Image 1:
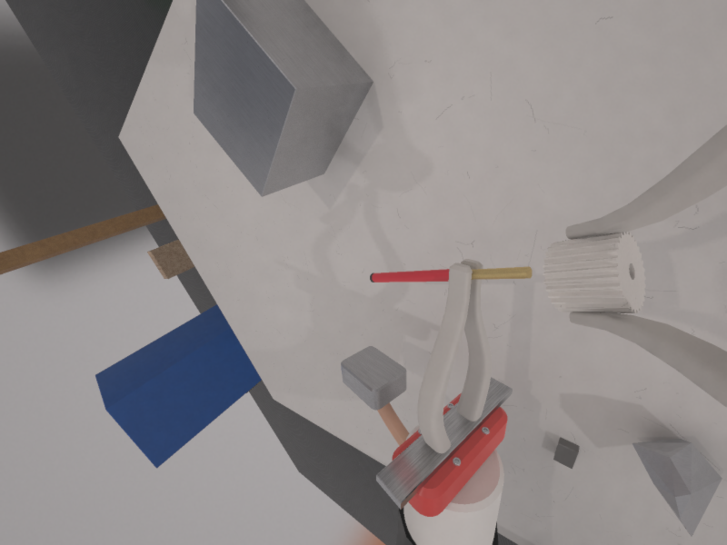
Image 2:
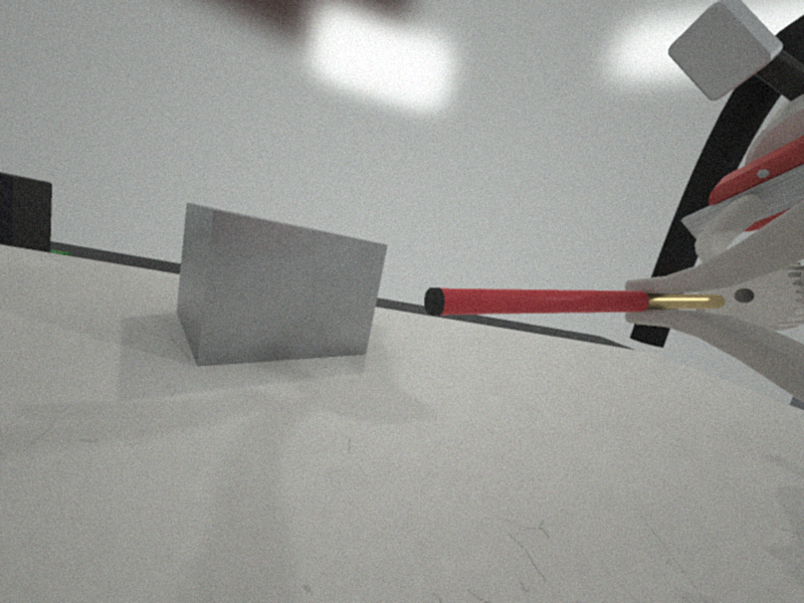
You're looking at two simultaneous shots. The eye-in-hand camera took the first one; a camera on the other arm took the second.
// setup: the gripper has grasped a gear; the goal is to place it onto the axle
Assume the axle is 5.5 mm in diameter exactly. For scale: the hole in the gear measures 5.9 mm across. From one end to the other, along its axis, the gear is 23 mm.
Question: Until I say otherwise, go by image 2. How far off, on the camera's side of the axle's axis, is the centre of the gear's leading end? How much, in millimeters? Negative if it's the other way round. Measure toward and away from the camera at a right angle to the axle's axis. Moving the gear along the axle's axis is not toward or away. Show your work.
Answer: Image 2: leading end at (744, 295), axle at (716, 301)
Image 1: leading end at (560, 276), axle at (529, 272)
Let g be the gap along the axis, d the offset away from image 2's camera, and s the offset downward in image 2
s ≈ -2.3 mm
In image 2 it looks 7.8 mm out along the axis: 0.47 g - 0.88 d - 0.01 s = 7.8
In image 1 it looks 11.4 mm out along the axis: 0.91 g - 0.12 d + 0.41 s = 11.4
Solving: g = 13.3 mm, d = -1.7 mm
So: 1.7
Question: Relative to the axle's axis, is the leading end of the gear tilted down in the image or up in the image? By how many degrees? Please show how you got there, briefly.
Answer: Leading end at (744, 295)
20 mm back along its center line: (770, 294)
If it were straight, that would be at (774, 295)
The difference has a component of 1.1 px up in the image
At about 2.43 px/mm, that's 1.1 / 2.43 = 0.5 mm
Its tail end leans asin(0.5 / 20) = 1° that way, so its leading end points down in the image
So: Down, 1 degree
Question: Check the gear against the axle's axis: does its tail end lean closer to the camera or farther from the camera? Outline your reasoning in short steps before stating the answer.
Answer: Leading end at (744, 295)
20 mm back along its center line: (770, 294)
If it were straight, that would be at (774, 295)
The difference has a component of 4.5 px farther from the camera
At about 3.4 px/mm, that's 4.5 / 3.4 = 1.3 mm
Its tail end leans asin(1.3 / 20) = 4° that way, so its leading end points closer to the camera
So: Farther
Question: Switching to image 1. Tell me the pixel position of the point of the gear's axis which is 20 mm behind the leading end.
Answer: (622, 272)
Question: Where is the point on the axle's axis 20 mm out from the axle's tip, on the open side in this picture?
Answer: (580, 270)
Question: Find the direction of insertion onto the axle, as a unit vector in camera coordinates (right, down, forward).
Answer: [-0.58, 0.04, 0.81]
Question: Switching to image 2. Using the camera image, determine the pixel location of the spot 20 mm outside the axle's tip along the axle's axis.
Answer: (748, 301)
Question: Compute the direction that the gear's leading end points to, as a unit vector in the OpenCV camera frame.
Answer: [-0.93, 0.02, -0.36]
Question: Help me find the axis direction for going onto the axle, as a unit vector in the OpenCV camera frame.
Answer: [-0.95, 0.00, -0.30]
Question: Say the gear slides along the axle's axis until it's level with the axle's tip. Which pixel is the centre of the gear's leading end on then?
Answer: (721, 295)
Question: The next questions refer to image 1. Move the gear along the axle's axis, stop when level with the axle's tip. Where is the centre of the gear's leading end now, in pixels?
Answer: (527, 277)
